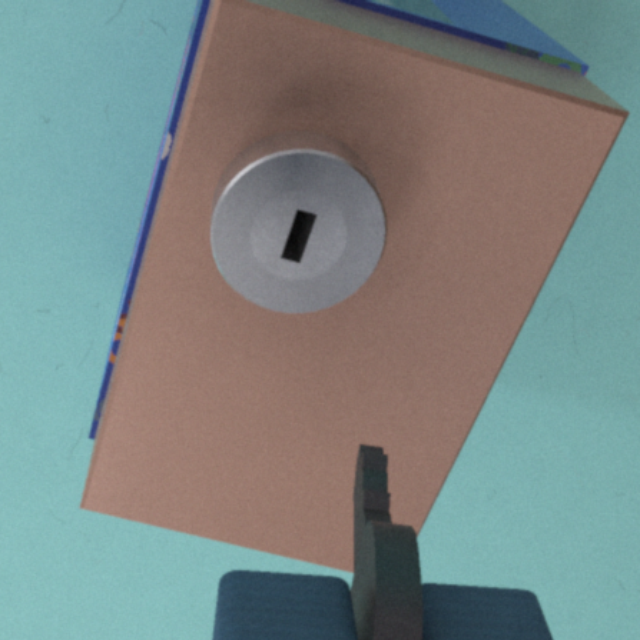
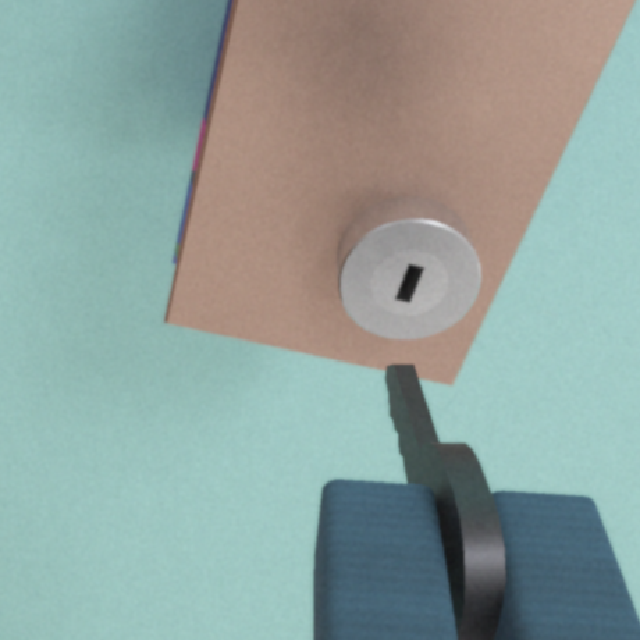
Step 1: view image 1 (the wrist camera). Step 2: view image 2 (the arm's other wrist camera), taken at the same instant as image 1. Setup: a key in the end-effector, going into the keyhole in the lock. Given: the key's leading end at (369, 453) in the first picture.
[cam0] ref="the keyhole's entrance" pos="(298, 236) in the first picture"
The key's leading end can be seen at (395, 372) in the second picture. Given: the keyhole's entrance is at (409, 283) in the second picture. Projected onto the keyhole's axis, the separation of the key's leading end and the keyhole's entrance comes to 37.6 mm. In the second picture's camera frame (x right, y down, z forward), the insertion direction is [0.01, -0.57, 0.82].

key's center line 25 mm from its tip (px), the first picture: (375, 614)
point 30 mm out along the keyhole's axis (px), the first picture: (313, 337)
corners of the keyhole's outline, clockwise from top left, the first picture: (297, 208), (317, 214), (300, 263), (280, 257)
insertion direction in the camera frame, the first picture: [0.04, -0.51, 0.86]
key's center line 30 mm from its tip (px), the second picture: (451, 557)
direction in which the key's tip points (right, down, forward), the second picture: [-0.08, -0.56, 0.83]
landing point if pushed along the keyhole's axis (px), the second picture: (375, 230)
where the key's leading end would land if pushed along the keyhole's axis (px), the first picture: (339, 304)
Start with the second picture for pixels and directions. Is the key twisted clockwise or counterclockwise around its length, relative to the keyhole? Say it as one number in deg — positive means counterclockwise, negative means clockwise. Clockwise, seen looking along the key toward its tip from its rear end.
11
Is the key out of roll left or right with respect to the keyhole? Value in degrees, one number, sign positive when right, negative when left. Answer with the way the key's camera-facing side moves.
-11
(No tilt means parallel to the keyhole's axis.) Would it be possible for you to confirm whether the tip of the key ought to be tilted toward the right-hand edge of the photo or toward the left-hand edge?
It ought to be tilted toward the right-hand edge.
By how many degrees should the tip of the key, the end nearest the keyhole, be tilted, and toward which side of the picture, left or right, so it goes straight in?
5° to the right
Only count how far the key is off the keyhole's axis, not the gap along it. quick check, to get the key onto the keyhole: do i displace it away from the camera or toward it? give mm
away from the camera, 11.3 mm
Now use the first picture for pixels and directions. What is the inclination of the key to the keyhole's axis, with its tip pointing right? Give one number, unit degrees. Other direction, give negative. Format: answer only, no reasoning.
5
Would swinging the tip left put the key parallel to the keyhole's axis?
yes
